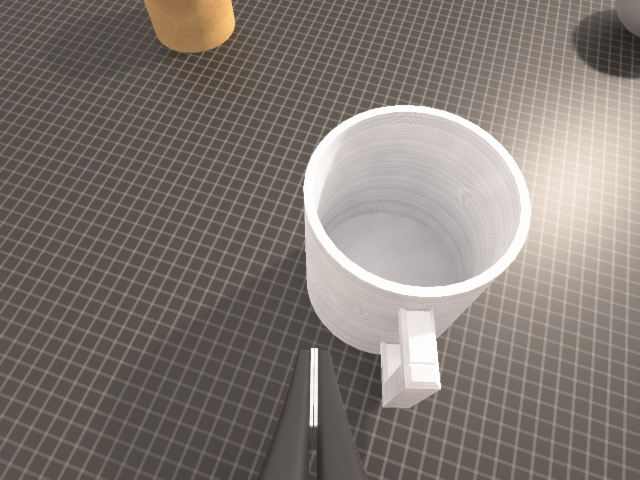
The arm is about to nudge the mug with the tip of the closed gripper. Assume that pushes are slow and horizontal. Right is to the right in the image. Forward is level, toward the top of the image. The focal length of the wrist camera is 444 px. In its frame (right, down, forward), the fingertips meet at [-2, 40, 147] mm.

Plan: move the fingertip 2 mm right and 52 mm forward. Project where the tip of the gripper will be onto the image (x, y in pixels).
[320, 222]

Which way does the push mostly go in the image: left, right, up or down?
up

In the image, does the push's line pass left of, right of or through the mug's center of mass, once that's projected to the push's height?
Left of it

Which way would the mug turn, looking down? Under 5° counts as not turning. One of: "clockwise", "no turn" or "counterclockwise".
clockwise

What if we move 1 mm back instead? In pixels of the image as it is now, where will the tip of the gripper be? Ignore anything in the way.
[314, 363]

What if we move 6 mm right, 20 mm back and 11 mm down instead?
[331, 425]

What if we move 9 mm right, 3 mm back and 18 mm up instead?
[343, 356]

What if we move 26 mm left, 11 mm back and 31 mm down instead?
[245, 406]

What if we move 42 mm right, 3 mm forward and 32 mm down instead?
[418, 368]

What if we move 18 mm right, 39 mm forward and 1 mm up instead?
[363, 252]

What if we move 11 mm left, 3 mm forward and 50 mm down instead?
[289, 375]
